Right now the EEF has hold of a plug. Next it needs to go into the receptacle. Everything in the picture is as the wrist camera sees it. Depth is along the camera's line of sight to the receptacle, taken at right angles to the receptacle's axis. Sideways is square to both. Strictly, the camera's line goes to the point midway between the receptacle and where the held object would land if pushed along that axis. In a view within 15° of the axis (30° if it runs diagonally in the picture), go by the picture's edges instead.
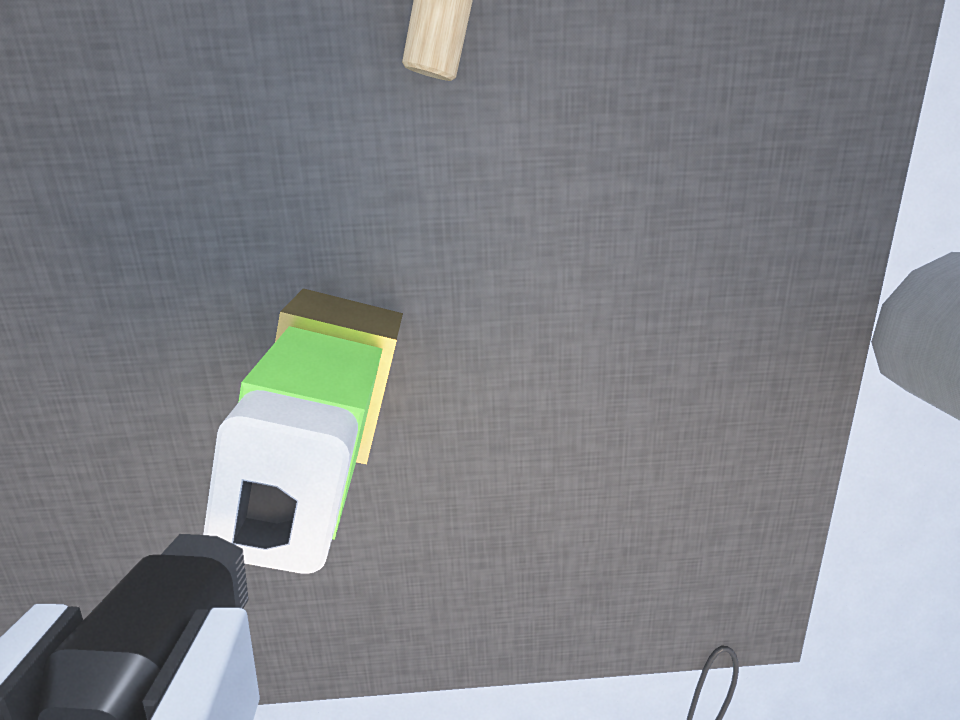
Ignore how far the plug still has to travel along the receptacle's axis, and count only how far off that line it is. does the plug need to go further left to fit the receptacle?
no
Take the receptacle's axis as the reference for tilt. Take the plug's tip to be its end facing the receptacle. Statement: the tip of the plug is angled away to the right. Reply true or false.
true
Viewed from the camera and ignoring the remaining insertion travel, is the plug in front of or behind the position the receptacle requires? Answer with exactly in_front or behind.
in_front
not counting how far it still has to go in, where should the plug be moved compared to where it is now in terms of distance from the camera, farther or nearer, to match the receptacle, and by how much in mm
farther, 0.8 mm
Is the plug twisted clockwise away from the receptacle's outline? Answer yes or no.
No
